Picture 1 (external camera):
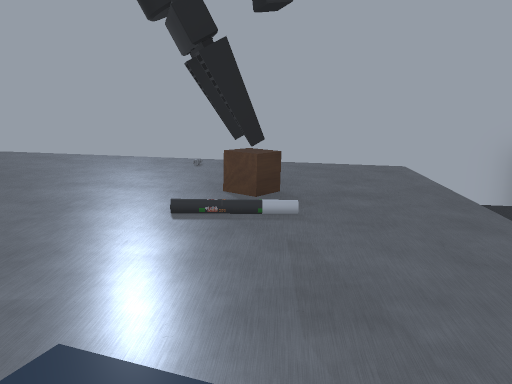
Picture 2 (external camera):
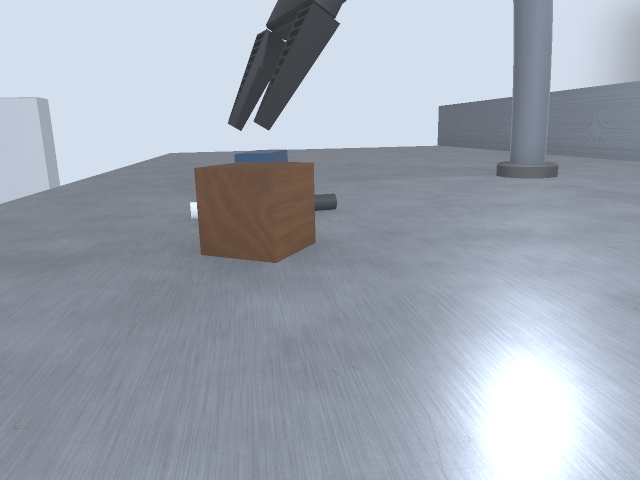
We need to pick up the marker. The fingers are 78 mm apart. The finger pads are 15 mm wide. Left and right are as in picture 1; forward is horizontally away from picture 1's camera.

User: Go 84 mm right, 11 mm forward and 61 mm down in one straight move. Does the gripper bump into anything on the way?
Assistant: No
